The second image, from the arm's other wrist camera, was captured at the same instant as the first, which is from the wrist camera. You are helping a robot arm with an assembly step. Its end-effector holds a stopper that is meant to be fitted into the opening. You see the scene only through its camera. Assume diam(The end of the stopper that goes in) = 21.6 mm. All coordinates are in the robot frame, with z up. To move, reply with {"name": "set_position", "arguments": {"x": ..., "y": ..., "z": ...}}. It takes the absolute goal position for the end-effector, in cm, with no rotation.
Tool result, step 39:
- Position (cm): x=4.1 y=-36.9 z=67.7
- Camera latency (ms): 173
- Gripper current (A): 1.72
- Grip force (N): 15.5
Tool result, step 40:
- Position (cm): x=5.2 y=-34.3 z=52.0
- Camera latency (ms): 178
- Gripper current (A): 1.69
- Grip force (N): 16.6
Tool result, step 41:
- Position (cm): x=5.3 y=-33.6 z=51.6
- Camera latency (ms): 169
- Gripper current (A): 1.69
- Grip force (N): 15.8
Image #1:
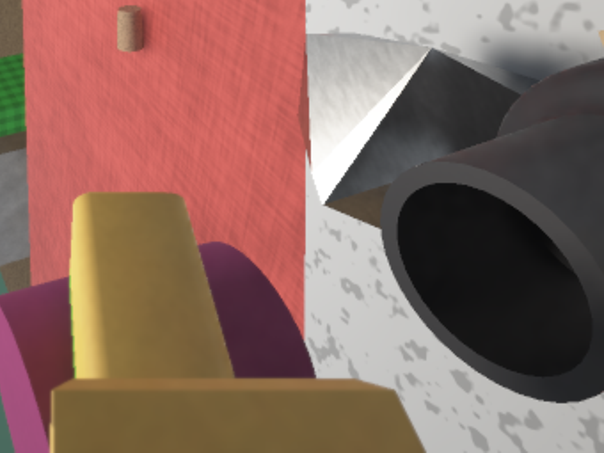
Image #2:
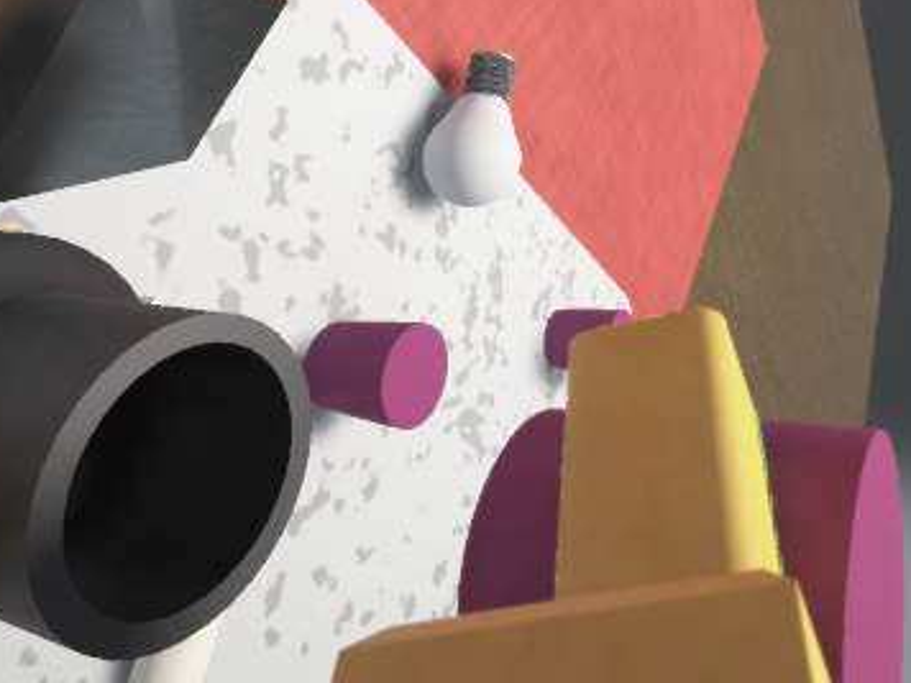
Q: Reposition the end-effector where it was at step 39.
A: {"name": "set_position", "arguments": {"x": 4.1, "y": -36.9, "z": 67.7}}
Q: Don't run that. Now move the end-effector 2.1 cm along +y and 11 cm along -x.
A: {"name": "set_position", "arguments": {"x": -5.7, "y": -31.5, "z": 51.6}}
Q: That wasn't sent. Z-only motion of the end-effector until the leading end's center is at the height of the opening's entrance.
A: {"name": "set_position", "arguments": {"x": 5.3, "y": -33.6, "z": 48.3}}
